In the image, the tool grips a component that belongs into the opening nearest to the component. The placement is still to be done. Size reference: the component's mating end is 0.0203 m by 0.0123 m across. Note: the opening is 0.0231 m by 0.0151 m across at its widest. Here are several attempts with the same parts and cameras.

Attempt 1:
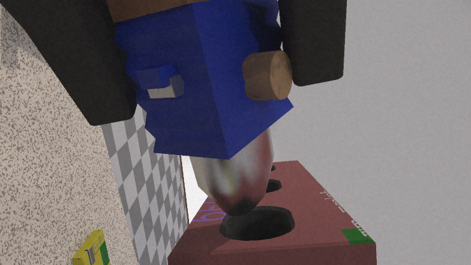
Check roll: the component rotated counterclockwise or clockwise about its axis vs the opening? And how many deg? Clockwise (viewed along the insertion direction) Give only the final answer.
Clockwise, 32 degrees

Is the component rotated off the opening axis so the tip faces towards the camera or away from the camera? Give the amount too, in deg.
Away, 18 degrees
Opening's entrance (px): (257, 220)

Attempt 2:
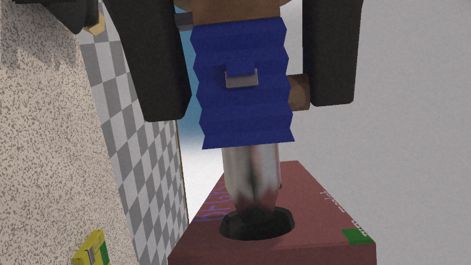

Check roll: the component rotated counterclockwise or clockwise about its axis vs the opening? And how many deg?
0 degrees

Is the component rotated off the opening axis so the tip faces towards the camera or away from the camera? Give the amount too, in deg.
0 degrees
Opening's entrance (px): (257, 220)

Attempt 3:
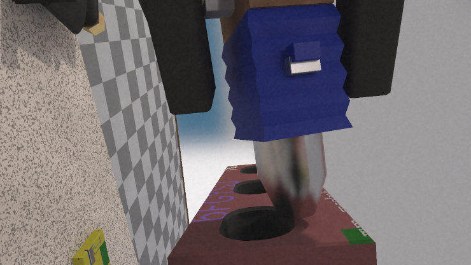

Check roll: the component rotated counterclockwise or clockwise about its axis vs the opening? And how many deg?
Counterclockwise, 17 degrees
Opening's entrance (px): (257, 220)

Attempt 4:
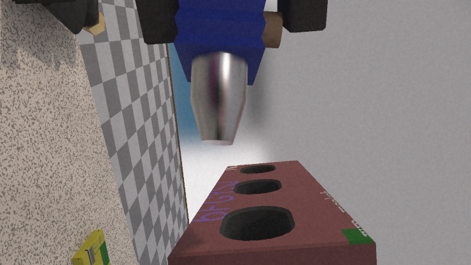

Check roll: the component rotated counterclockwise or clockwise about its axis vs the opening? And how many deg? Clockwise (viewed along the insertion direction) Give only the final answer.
Counterclockwise, 7 degrees

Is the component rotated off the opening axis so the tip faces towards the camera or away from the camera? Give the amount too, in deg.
Towards, 10 degrees
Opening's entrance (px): (257, 220)

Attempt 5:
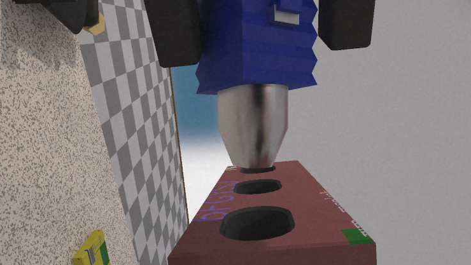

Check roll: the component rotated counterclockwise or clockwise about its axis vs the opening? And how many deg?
Counterclockwise, 31 degrees

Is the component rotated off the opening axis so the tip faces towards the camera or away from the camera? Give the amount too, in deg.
Towards, 2 degrees
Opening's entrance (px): (257, 220)

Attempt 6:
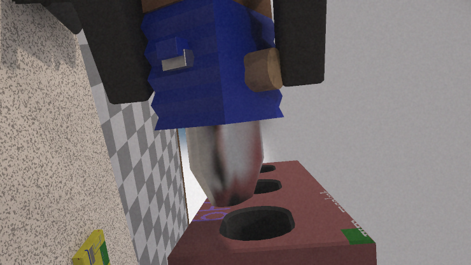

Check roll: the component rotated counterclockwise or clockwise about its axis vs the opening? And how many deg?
Clockwise, 28 degrees

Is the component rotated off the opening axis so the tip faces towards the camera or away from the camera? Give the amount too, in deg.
Away, 1 degree
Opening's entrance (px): (257, 220)
